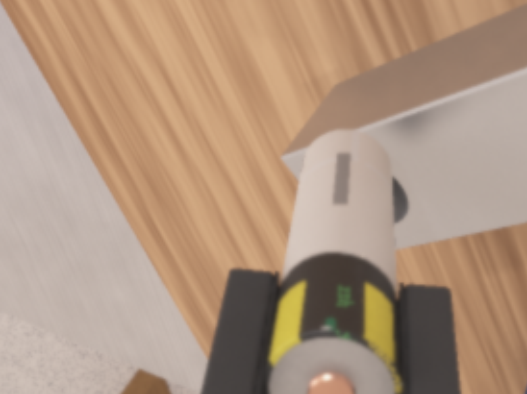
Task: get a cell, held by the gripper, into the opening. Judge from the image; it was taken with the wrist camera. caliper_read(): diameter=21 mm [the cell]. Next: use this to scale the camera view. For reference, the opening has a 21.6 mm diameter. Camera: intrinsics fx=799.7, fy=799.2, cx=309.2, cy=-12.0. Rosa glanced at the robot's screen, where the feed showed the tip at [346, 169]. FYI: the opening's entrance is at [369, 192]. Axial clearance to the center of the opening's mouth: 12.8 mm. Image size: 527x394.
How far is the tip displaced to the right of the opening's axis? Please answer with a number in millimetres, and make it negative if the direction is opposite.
-7.7

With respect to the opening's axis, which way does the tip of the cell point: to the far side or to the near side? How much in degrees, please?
Far side, 26 deg

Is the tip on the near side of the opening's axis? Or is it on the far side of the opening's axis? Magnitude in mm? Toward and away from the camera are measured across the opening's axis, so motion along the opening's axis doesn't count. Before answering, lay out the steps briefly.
Tip at [346, 169], opening at [369, 192]
Gap along the axis ≈ 12.8 mm
Pushed straight in, it lands at [368, 135]
Its miss has a component of 47.2 px to the near side
Scale that way ≈ 2.59 px/mm
Offset = 47.2 / 2.59 = 18.2 mm
Final answer: Near side, 18.2 mm

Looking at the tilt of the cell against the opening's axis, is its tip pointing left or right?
Left
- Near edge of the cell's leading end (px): [363, 132]
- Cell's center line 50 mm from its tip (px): [337, 306]
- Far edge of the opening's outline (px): [355, 214]
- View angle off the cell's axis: 28 deg
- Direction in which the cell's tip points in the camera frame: [0.08, -0.26, 0.96]
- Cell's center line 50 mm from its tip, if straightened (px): [233, 343]
